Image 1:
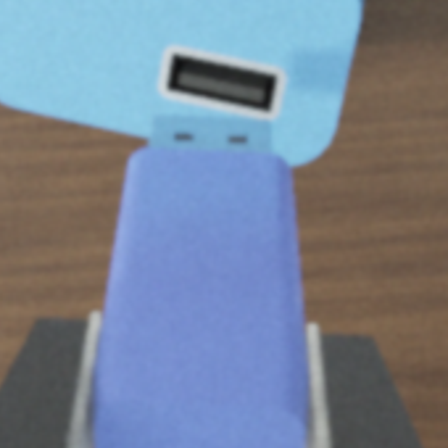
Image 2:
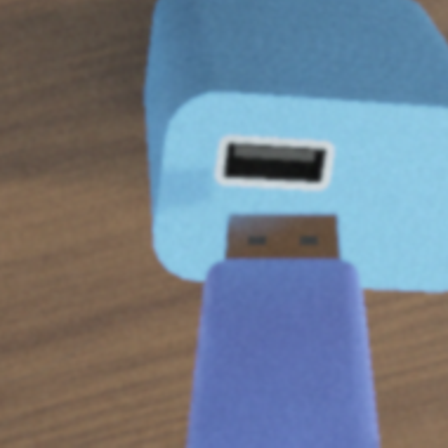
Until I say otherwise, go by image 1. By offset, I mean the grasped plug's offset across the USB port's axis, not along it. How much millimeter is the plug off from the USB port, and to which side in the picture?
1.1 mm to the right
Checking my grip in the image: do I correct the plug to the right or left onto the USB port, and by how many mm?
Left, 1.1 mm
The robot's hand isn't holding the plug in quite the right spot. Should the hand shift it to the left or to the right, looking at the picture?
It should shift it to the left.
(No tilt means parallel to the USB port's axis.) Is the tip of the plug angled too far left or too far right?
Too far left
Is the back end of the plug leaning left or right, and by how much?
Right, 8°
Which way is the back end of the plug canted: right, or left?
It's canted right.
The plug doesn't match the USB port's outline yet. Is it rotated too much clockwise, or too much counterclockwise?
It's rotated too much counterclockwise.
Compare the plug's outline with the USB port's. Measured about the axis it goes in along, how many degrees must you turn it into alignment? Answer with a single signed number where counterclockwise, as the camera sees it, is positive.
-8 degrees
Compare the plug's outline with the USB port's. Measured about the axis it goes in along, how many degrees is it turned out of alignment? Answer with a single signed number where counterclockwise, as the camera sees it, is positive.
+8 degrees
